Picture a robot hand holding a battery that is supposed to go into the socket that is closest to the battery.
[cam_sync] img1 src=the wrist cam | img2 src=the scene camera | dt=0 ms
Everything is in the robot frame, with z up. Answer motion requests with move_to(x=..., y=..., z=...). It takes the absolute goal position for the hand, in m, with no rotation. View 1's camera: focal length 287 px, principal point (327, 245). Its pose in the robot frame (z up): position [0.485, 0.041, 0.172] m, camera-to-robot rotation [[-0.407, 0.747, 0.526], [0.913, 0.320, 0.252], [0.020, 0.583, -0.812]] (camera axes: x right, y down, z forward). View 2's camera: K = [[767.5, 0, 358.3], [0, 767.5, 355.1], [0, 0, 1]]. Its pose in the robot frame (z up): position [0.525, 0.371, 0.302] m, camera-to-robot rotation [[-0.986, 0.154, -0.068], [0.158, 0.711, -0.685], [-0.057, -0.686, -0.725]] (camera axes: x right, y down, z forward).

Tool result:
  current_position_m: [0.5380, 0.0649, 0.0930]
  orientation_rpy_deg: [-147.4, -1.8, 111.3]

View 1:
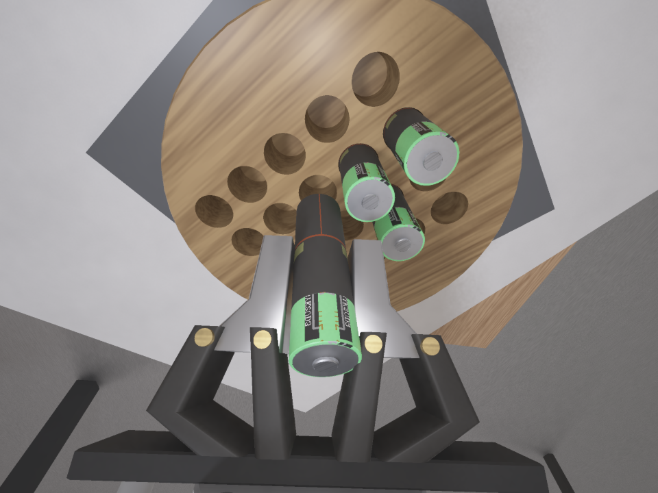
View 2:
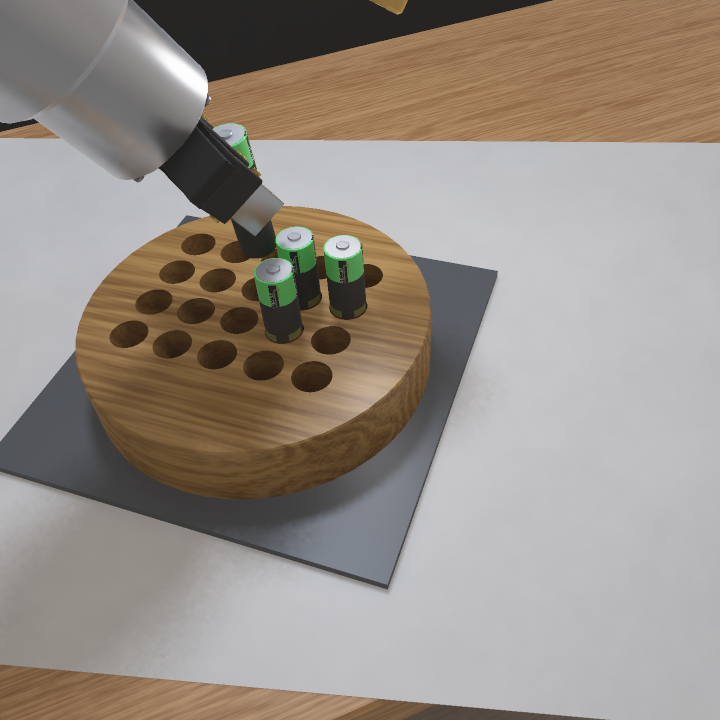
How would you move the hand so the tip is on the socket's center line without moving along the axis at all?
move_to(x=0.5418, y=0.0660, z=0.0930)

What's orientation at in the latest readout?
[-147.4, -1.8, 111.3]

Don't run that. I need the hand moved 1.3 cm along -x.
move_to(x=0.5250, y=0.0649, z=0.0930)
